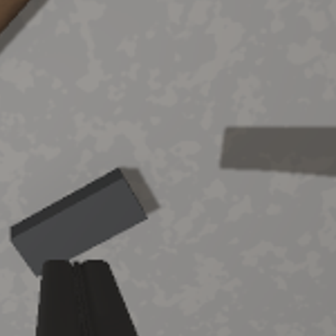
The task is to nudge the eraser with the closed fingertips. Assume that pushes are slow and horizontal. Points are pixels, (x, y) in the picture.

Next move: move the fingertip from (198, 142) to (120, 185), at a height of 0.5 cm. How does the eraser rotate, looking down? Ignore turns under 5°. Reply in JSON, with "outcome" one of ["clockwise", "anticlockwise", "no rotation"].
{"outcome": "no rotation"}
